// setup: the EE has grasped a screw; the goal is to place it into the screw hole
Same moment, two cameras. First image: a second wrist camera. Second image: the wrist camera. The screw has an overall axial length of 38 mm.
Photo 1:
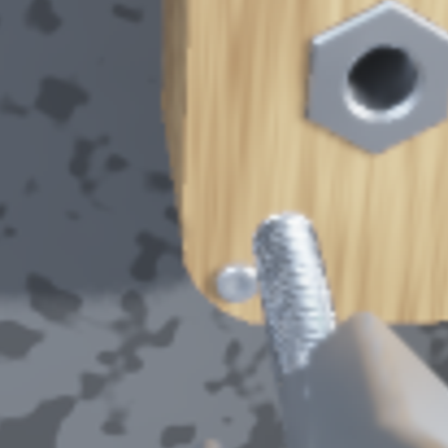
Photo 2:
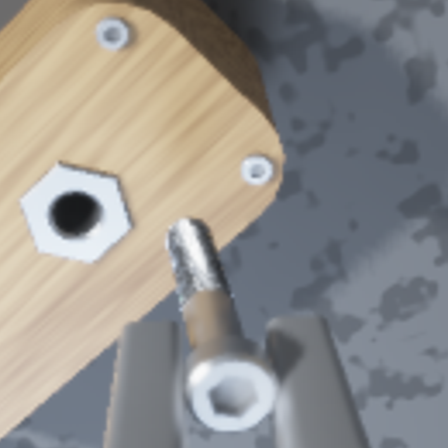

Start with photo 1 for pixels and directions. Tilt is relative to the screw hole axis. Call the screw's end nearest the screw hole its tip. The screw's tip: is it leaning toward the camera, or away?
toward
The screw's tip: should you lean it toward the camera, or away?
away
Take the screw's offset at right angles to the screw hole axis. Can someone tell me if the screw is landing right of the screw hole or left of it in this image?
It's landing left of it.
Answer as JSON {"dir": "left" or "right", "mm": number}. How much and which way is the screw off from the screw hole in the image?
{"dir": "left", "mm": 12.8}
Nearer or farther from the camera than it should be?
farther
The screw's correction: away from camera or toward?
Toward the camera.
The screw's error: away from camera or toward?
Away from the camera.
